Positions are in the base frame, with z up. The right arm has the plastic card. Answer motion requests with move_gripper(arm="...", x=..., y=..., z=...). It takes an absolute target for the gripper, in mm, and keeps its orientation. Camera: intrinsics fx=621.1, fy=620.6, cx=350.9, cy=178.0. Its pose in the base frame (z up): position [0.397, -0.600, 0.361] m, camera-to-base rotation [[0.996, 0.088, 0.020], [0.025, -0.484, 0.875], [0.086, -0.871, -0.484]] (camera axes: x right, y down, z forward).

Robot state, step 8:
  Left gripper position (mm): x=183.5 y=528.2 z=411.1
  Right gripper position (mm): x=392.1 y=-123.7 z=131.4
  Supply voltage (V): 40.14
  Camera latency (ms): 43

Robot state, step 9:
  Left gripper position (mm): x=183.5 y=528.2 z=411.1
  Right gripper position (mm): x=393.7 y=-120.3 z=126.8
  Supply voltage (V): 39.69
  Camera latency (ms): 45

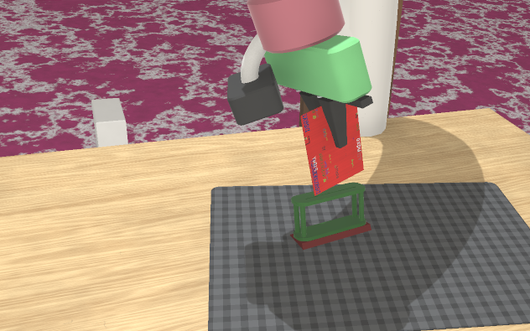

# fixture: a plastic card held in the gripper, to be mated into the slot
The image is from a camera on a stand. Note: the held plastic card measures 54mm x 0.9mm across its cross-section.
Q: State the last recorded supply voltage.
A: 39.69 V
